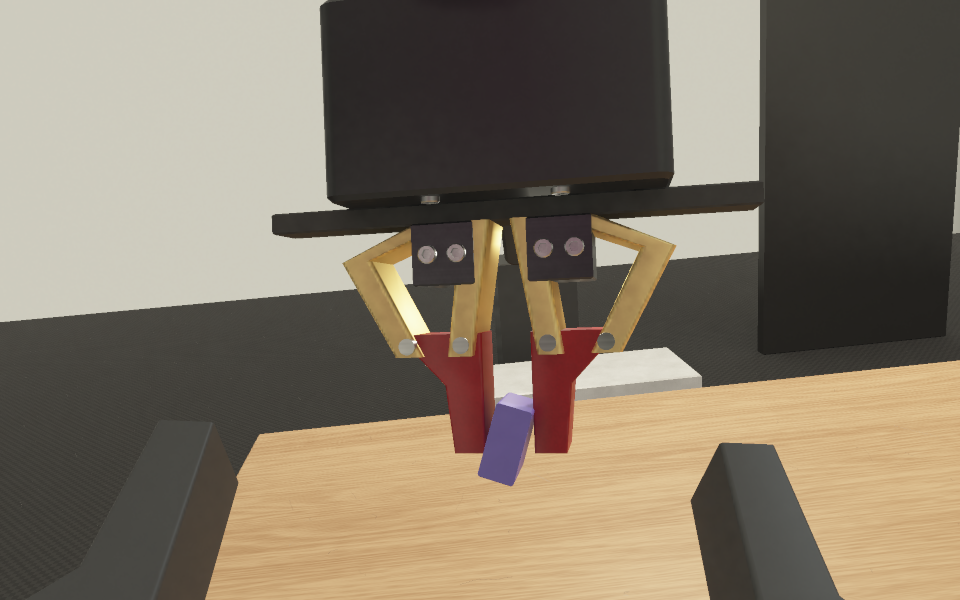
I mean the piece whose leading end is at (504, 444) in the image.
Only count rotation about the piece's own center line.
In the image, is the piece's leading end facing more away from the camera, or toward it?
Toward

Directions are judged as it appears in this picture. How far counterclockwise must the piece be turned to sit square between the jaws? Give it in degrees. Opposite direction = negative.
+17

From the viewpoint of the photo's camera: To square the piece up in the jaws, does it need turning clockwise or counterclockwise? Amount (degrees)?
17° counterclockwise
